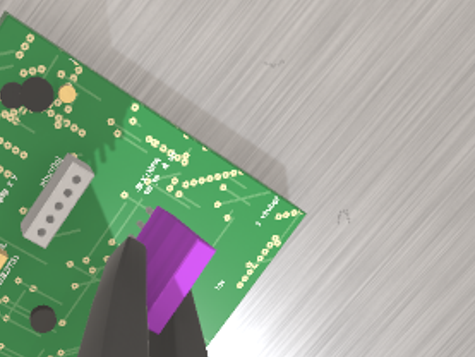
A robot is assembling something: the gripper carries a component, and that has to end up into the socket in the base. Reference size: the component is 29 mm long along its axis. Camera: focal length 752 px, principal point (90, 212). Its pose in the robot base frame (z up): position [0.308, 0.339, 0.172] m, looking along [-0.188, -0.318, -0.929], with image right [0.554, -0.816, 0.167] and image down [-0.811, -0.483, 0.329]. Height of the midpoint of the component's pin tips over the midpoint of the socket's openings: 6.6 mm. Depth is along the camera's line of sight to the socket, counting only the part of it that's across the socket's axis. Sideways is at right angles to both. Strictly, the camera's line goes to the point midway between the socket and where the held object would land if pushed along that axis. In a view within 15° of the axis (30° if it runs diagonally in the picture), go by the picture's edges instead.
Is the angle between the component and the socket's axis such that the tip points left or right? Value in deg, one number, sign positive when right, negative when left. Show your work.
Tip at (130, 237)
20 mm back along its center line: (161, 269)
If it were straight, that would be at (153, 275)
The difference has a component of 9.6 px right
At about 5.3 px/mm, that's 9.6 / 5.3 = 1.8 mm
Its tail end leans asin(1.8 / 20) = 5° that way, so its tip points left
So: -5

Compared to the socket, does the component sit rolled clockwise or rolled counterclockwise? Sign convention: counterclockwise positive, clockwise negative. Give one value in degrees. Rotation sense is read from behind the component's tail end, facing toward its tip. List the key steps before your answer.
Across its tip, its midline runs from (110, 266) to (150, 207)
Matched to the socket, that would run from (111, 266) to (150, 207)
So it's rolled about 0°
So: 0

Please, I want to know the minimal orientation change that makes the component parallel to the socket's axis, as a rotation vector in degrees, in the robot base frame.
[-2, -5, 0]

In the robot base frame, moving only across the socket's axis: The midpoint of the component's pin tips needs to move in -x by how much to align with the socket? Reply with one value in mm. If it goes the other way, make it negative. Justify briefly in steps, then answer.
Move right ≈ -10.8 mm, along [0.86, -0.51, 0.00]
Move away from the camera ≈ -11.1 mm, along [-0.51, -0.86, 0.00]
x: -10.8 × 0.86 + -11.1 × -0.51 = -3.6 mm
So: +3.6

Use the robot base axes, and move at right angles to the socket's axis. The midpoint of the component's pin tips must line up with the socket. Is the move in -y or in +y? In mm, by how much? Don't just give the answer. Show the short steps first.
Move right ≈ -10.8 mm, along [0.86, -0.51, 0.00]
Move away from the camera ≈ -11.1 mm, along [-0.51, -0.86, 0.00]
y: -10.8 × -0.51 + -11.1 × -0.86 = 15.1 mm
So: 15.1 mm +y

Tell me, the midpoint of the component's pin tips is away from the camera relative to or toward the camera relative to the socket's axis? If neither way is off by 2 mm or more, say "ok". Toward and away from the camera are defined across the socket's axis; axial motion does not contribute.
Away

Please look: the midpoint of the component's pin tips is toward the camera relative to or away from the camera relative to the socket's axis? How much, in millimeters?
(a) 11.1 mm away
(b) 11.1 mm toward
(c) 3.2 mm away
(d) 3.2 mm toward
a

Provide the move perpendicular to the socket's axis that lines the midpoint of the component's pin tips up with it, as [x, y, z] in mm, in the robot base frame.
[-3.6, 15.0, 0.0]

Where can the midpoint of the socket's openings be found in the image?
(59, 206)

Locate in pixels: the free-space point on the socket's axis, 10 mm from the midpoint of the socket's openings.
(65, 222)

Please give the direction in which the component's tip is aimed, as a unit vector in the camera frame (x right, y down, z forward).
[-0.24, -0.28, 0.93]

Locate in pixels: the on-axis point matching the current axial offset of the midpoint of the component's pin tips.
(63, 216)
